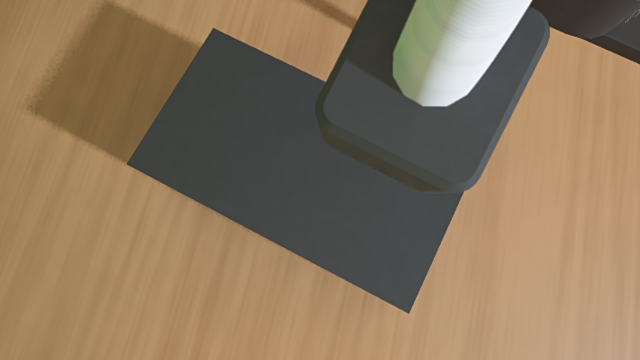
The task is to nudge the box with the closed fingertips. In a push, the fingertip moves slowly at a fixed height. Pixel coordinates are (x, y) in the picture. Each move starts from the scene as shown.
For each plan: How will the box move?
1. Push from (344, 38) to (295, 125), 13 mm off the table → It slides, and turns counterclockwise by about 5° (seen from above).
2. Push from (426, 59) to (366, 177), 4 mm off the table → It slides, and turns clockwise by about 15° (seen from above).
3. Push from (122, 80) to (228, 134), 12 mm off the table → It slides along with almost no turn.
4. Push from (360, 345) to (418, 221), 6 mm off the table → It slides, and turns counterclockwise by about 25° (seen from above).
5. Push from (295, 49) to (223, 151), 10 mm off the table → It slides, and turns counterclockwise by about 30° (seen from above).
